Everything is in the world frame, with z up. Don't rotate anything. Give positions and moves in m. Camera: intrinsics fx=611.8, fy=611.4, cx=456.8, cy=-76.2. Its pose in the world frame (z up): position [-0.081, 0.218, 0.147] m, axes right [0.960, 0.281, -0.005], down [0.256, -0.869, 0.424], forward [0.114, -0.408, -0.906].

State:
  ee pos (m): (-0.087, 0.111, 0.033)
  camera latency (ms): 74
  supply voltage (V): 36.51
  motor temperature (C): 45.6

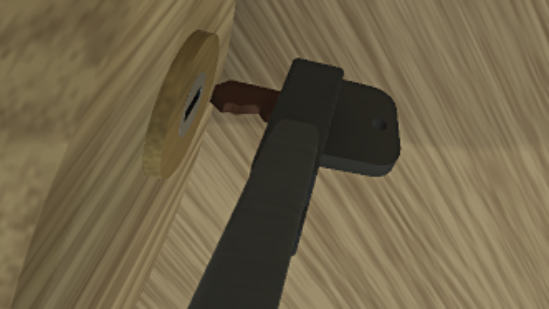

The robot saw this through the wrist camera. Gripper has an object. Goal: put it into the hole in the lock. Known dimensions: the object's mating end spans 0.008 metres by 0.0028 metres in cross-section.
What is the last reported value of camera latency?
74 ms

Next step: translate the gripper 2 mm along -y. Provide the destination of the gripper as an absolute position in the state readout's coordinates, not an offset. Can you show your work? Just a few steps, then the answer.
Now at (-0.087, 0.111, 0.033)
Move by (0.000, -0.002, 0.000)
x: -0.087 + 0.000 = -0.087
y: 0.111 - 0.002 = 0.109
z: 0.033 + 0.000 = 0.033
=> (-0.087, 0.109, 0.033)
